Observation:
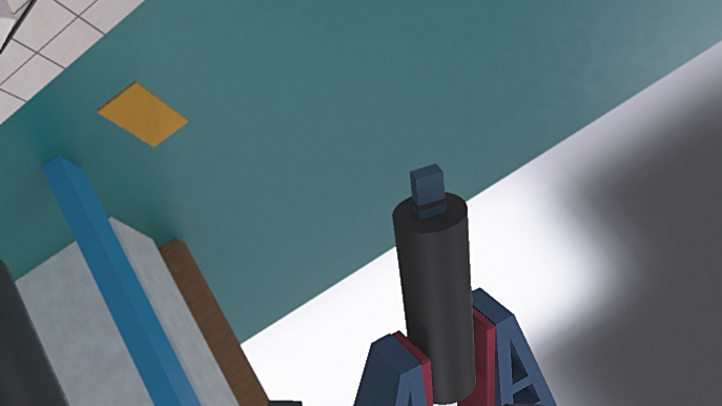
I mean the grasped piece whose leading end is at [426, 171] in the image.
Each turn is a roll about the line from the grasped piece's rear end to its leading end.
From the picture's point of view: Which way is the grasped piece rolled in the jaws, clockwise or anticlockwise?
Clockwise
